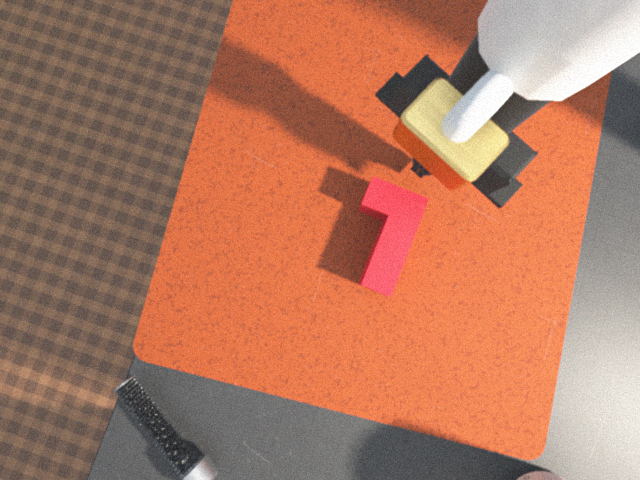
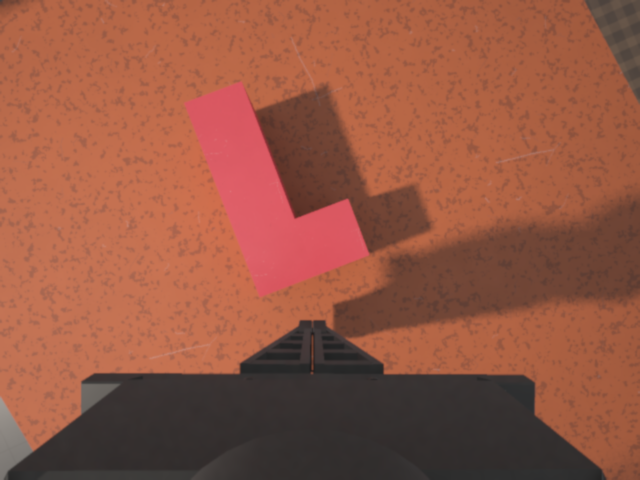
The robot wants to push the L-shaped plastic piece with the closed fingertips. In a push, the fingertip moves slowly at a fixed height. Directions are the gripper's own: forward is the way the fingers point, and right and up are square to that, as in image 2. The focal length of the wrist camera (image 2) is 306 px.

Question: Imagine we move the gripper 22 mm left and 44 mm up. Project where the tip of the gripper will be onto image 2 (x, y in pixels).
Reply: (269, 250)

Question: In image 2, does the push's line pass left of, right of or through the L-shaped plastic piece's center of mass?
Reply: Left of it

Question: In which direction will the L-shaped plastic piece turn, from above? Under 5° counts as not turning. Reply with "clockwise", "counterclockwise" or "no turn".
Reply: clockwise
